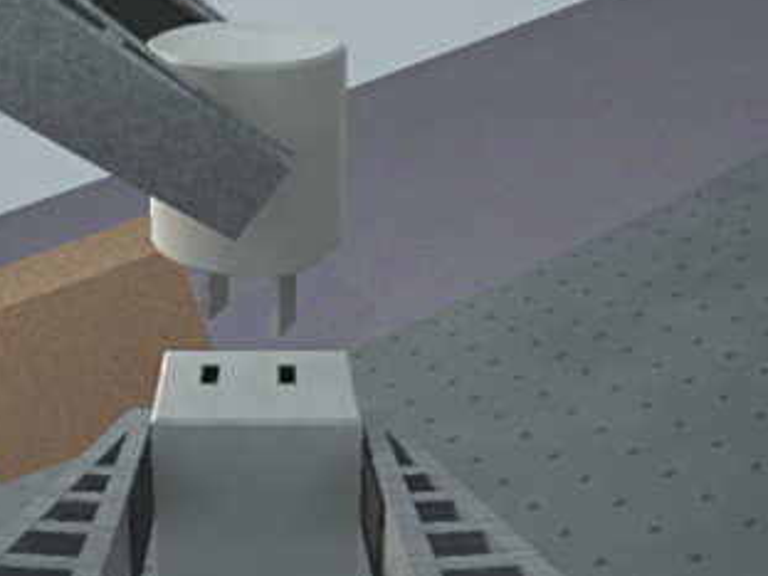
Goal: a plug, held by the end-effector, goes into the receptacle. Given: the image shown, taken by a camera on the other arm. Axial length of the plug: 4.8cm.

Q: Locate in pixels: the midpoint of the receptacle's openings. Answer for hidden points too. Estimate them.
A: [248, 374]
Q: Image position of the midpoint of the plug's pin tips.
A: [249, 321]
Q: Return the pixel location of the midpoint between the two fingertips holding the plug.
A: [276, 157]
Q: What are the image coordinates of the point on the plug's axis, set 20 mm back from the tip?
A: [247, 210]
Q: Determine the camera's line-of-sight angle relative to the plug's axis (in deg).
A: 61.4
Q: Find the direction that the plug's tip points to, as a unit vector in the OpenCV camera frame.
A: [0.01, 0.97, 0.24]
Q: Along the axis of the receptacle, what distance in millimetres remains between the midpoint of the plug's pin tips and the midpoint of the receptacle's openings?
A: 8.3 mm
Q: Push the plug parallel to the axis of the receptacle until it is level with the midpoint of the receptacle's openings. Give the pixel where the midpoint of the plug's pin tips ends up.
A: [249, 367]
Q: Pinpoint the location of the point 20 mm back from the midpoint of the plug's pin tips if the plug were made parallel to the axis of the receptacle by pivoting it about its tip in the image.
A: [248, 206]
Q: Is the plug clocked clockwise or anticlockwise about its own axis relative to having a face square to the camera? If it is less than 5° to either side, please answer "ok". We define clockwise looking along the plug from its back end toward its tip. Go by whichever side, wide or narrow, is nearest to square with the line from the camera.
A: clockwise
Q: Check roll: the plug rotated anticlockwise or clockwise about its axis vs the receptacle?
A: clockwise
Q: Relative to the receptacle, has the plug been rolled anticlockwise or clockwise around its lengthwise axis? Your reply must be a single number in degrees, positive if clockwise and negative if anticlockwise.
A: 27.6
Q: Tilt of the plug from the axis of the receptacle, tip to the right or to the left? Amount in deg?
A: 0.5° right
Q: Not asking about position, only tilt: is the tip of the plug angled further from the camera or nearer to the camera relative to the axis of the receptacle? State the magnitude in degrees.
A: 6.4° further
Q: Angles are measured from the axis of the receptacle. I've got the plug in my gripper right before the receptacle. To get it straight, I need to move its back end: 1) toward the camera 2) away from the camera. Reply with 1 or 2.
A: 2
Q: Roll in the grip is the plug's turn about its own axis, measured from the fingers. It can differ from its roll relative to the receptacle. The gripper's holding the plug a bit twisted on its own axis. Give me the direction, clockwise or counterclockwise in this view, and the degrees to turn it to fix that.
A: Counterclockwise, 21.2°
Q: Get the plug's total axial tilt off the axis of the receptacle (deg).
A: 6.5
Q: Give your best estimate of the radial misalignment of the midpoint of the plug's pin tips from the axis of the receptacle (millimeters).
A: 3.1
